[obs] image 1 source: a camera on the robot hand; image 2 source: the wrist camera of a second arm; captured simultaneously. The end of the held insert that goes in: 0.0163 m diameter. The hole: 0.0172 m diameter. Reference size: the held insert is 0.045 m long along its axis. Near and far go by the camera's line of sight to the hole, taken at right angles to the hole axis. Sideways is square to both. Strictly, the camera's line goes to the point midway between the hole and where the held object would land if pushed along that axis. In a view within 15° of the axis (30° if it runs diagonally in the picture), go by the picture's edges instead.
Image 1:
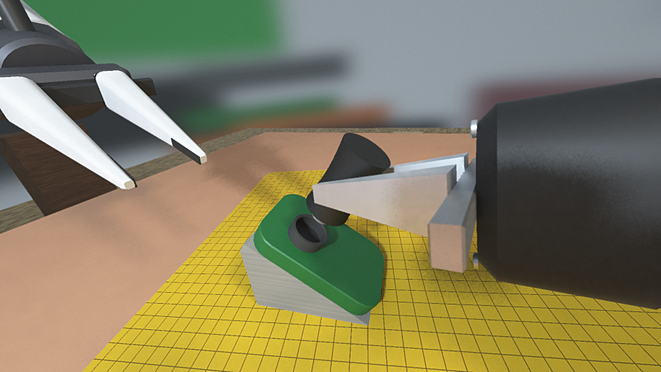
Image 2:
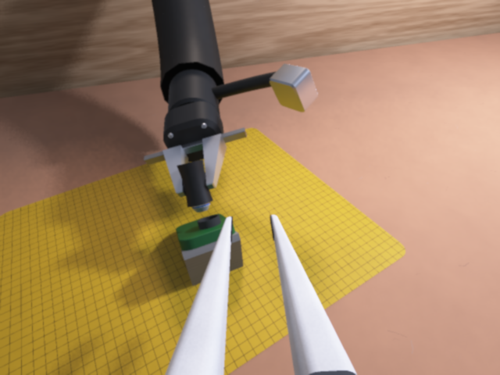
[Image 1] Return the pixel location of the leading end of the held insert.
[321, 216]

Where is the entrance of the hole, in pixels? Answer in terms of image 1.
[311, 228]

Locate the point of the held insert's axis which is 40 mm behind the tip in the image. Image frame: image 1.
[361, 157]

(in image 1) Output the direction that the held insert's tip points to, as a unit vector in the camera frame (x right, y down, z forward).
[-0.46, 0.70, 0.54]

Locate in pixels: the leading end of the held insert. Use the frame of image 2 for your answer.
[202, 210]

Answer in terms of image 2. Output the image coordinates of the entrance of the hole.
[208, 218]

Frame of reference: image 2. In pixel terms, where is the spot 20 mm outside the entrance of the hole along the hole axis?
[201, 197]

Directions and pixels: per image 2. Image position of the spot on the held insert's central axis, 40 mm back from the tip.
[191, 167]

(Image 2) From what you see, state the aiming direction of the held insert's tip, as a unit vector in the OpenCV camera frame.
[0.22, 0.97, 0.13]

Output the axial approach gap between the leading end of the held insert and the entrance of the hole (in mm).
8.1 mm

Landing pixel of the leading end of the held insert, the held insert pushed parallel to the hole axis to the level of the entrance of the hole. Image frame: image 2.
[204, 219]

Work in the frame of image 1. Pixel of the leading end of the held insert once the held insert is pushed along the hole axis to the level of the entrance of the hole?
[314, 226]

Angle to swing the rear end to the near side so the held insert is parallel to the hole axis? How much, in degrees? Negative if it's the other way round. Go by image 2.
-1

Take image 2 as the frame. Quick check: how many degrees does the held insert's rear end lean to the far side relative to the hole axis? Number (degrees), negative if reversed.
-1

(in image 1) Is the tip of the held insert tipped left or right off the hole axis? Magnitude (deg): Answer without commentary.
Right, 1°

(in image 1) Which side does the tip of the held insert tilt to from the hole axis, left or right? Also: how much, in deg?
Right, 1°

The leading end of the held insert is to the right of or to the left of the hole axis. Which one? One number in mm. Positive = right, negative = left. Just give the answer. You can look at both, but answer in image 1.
0.6
